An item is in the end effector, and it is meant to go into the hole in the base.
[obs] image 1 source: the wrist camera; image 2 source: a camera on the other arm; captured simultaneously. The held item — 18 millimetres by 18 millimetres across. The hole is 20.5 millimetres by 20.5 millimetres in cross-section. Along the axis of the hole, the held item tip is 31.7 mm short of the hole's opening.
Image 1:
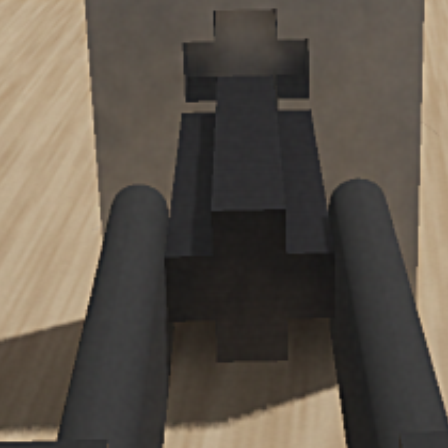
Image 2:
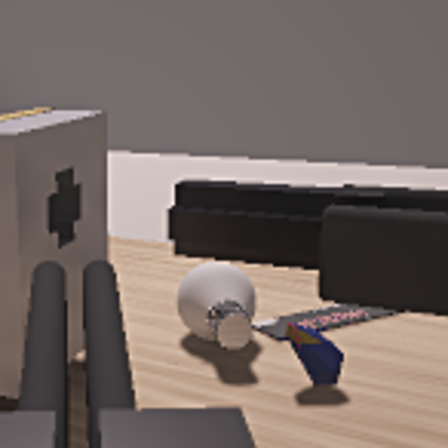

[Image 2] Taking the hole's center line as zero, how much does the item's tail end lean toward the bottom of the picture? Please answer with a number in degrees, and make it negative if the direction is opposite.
0
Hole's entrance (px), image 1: (246, 70)
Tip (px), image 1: (247, 137)
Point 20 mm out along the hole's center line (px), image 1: (247, 110)
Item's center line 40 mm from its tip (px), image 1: (249, 260)
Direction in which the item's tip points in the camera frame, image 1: [0.00, -0.36, 0.93]
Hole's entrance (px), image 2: (65, 207)
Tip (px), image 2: (179, 217)
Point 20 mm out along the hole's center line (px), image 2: (135, 213)
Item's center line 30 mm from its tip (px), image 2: (303, 227)
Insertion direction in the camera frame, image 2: [-0.90, -0.10, 0.43]
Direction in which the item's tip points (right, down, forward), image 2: [-0.90, -0.10, 0.43]
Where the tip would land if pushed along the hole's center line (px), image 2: (65, 207)
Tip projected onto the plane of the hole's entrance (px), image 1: (245, 70)
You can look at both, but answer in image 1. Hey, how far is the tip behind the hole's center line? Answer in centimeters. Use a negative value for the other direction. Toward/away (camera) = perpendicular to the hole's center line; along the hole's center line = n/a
0.0
